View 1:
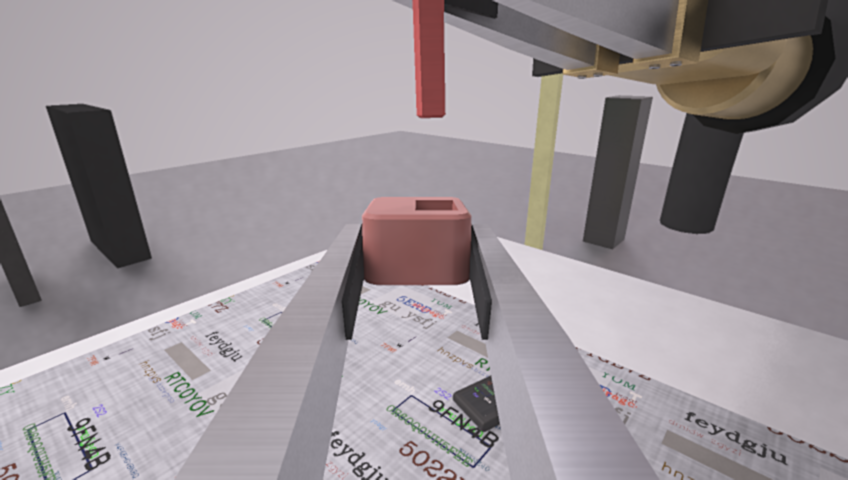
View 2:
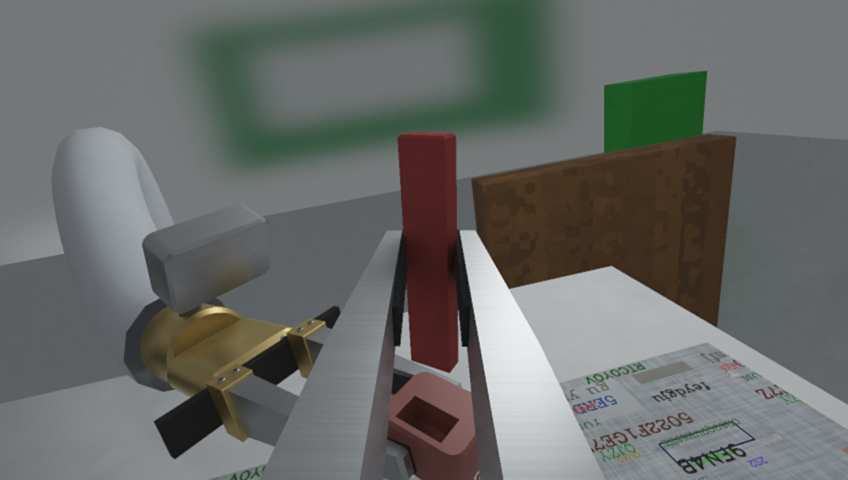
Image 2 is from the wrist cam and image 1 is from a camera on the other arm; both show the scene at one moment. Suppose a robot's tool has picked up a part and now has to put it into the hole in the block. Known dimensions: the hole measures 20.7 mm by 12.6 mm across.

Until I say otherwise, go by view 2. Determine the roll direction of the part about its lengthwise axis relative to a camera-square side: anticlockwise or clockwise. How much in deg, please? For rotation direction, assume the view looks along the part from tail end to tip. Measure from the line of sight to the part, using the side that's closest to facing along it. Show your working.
Across its tip, its midline runs from (418, 357) to (452, 368)
Square to the camera, that would run from (415, 363) to (454, 362)
So it's rolled about 29° clockwise
=> clockwise, 29°
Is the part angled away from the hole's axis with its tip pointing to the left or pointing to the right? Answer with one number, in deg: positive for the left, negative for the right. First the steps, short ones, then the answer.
Tip at (434, 362)
50 mm back along its center line: (429, 226)
If it were straight, that would be at (433, 230)
The difference has a component of 3.2 px to the left
At about 3.36 px/mm, that's 3.2 / 3.36 = 1.0 mm
Its tail end leans asin(1.0 / 50) = 1° that way, so its tip points to the right
=> -1
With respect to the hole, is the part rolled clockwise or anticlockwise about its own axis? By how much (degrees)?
anticlockwise, 6°
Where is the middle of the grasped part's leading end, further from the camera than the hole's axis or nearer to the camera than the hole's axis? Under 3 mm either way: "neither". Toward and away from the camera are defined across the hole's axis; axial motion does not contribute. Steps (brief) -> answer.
View 2: tip at (434, 362), hole at (427, 417)
View 1: tip at (430, 117), hole at (435, 204)
Let g be the gap along the axis, d the offset away from view 2's camera, and s the offset to the right in view 2
s ≈ 3.1 mm
In view 2 it looks 17.5 mm out along the axis: 0.67 g + 0.74 d - 0.01 s = 17.5
In view 1 it looks 26.3 mm out along the axis: 0.99 g - 0.1 d + 0.12 s = 26.3
Solving: g = 26.2 mm, d = 0.0 mm
=> neither
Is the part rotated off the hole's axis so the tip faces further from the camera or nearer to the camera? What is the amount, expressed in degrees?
nearer, 3°
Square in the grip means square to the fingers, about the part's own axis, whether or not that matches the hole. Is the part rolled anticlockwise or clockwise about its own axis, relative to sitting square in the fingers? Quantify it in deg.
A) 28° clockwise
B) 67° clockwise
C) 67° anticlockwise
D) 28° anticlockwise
A
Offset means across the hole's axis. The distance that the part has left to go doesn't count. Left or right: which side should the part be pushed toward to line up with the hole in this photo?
left
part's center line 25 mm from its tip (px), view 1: (428, 27)
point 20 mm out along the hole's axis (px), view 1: (436, 139)
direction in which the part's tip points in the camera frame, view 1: [0.04, 0.96, 0.29]
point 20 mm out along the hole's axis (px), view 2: (426, 376)
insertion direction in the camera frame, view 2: [0.03, 0.90, 0.43]
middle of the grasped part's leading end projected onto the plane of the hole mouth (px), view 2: (435, 418)
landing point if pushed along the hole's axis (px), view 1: (429, 203)
